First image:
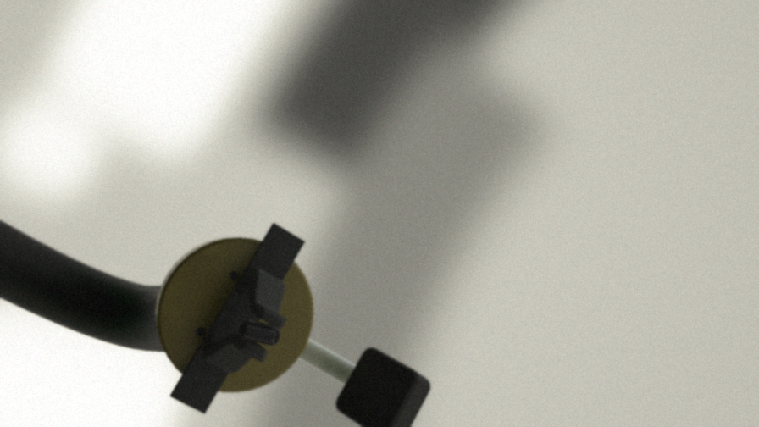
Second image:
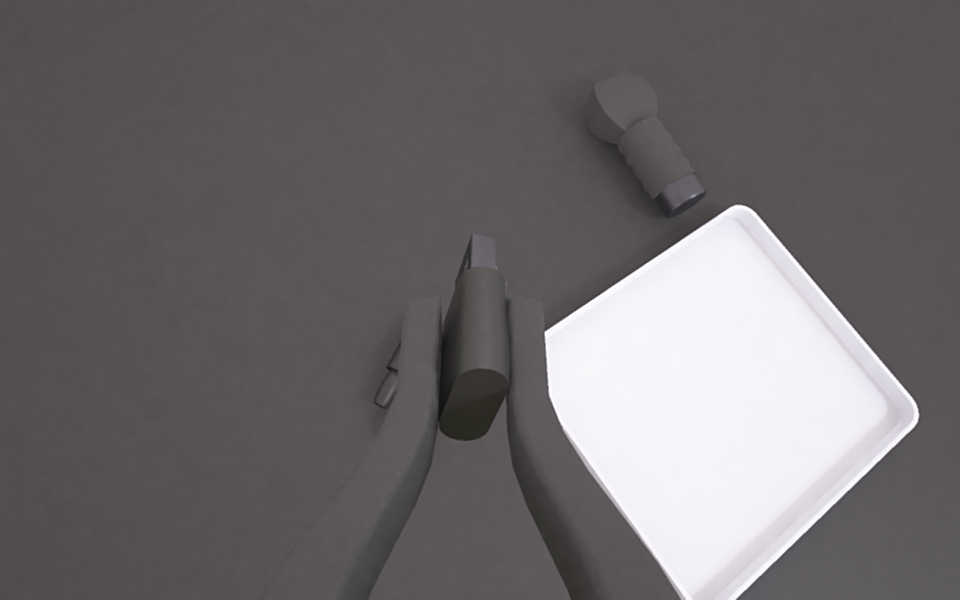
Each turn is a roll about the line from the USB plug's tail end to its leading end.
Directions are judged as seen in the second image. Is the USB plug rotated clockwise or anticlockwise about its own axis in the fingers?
clockwise
